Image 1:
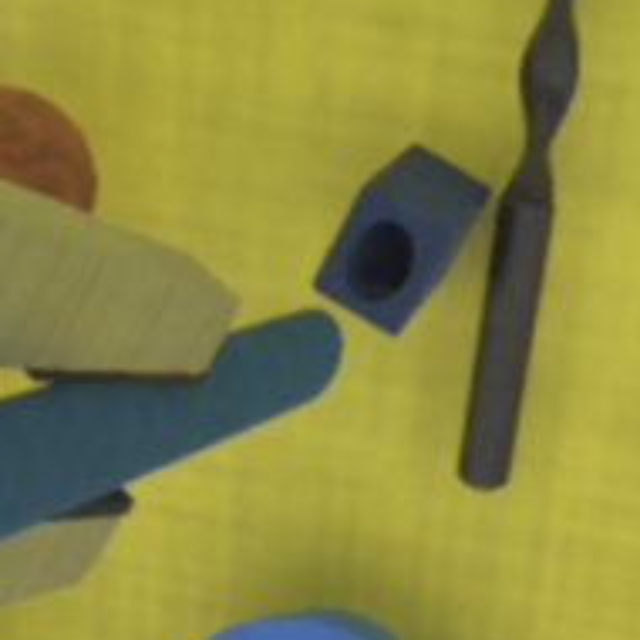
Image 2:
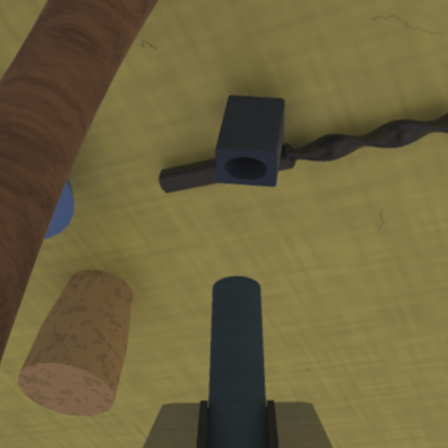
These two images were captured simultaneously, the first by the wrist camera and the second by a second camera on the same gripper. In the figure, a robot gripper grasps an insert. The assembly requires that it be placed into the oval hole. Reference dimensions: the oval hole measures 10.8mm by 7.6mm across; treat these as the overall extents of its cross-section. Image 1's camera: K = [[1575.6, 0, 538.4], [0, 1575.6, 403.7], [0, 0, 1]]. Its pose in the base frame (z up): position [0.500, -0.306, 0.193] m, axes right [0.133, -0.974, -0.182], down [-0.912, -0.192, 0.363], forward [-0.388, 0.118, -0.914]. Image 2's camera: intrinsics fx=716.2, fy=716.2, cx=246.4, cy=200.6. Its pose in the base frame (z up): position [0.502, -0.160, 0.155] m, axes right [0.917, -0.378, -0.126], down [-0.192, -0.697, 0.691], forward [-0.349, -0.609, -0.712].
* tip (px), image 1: [302, 357]
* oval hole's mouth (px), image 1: [379, 262]
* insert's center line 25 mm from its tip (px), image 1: [182, 402]
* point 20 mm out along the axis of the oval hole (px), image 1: [327, 315]
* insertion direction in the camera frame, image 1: [0.18, -0.36, 0.91]
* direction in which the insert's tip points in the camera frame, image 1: [0.24, -0.17, 0.96]
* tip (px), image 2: [236, 288]
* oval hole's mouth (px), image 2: [246, 168]
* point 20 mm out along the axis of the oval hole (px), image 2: [234, 226]
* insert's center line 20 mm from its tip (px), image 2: [237, 359]
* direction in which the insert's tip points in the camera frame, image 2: [-0.02, -0.58, 0.81]
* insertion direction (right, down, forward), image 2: [0.13, -0.69, 0.71]
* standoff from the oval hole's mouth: 37 mm
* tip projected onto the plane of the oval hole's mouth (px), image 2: [256, 174]
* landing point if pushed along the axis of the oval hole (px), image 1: [403, 251]

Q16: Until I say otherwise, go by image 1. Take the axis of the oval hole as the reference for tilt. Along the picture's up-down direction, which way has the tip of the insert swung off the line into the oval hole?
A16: Downward

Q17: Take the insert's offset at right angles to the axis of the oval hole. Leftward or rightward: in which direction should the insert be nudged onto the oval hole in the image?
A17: Leftward

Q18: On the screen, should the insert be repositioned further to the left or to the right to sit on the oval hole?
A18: It should be repositioned further to the left.

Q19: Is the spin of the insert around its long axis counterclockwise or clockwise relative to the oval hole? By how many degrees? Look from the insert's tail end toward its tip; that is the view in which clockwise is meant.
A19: 1° clockwise

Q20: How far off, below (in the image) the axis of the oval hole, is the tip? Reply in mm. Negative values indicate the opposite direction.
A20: -1

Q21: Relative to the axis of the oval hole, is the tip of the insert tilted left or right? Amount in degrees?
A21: 3° right
